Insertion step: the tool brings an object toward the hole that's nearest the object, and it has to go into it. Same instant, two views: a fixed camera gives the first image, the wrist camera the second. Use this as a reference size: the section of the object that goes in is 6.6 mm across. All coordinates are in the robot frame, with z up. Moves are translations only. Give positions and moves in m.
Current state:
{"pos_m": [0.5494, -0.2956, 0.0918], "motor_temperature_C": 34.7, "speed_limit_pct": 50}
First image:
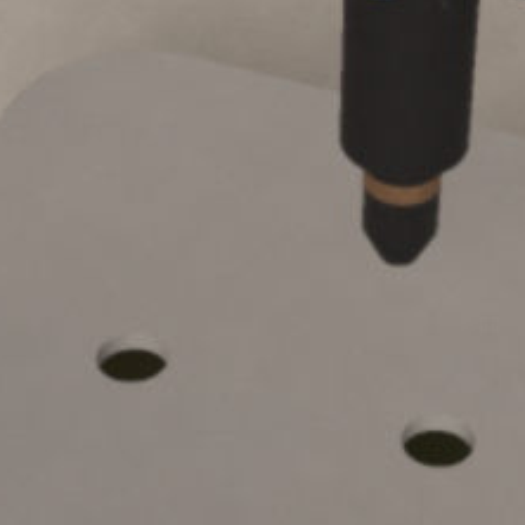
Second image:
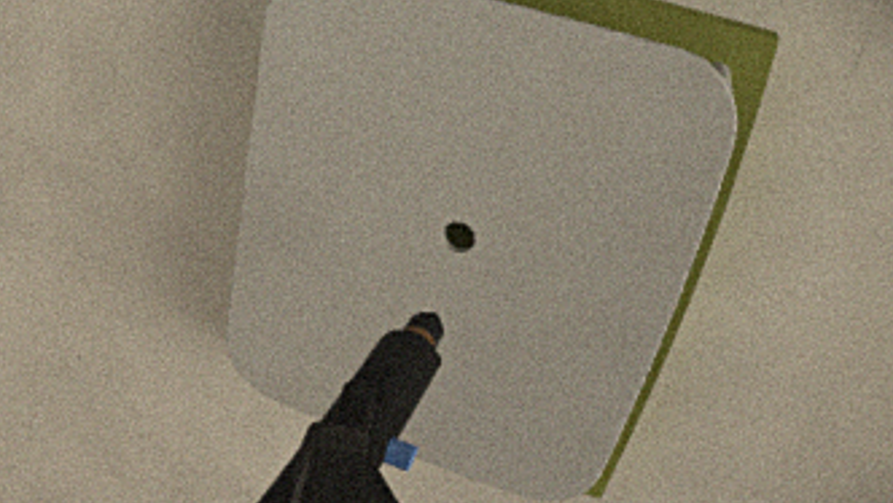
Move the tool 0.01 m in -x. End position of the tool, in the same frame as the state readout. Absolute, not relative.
[0.5394, -0.2956, 0.0918]
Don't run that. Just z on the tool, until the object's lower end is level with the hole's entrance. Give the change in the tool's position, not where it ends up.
[0.0000, 0.0000, -0.0244]
